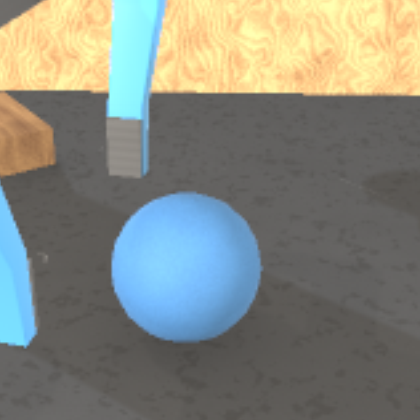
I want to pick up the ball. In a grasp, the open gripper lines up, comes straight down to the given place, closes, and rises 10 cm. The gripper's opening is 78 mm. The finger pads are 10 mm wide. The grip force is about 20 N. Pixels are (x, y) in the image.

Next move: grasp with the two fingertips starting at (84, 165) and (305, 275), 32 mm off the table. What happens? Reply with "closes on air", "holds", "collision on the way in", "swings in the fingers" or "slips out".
slips out
